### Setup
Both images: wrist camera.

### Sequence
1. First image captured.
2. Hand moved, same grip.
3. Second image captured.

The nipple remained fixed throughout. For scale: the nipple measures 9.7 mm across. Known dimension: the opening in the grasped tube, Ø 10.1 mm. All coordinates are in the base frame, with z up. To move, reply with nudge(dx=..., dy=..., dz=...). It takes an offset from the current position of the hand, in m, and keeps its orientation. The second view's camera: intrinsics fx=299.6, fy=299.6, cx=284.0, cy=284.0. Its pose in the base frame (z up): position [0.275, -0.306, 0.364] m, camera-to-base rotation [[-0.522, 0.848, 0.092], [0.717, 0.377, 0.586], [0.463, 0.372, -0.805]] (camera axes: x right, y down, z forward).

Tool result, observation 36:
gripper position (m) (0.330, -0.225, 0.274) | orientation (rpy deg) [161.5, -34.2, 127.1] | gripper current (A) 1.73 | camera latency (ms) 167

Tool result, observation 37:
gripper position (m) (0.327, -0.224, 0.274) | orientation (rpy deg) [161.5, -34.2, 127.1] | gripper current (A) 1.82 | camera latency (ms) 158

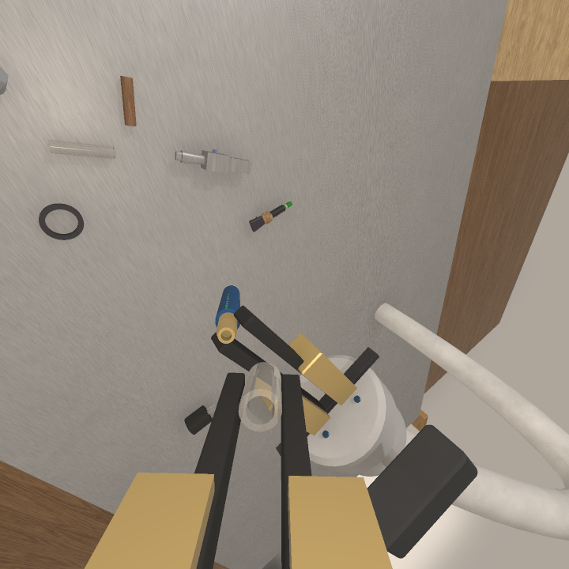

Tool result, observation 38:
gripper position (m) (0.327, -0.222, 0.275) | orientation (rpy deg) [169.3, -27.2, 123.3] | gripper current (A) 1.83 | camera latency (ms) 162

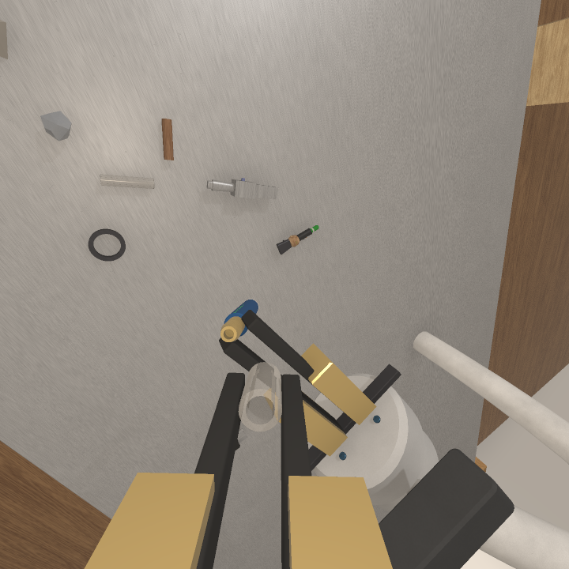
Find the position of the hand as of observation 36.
(0.330, -0.225, 0.274)
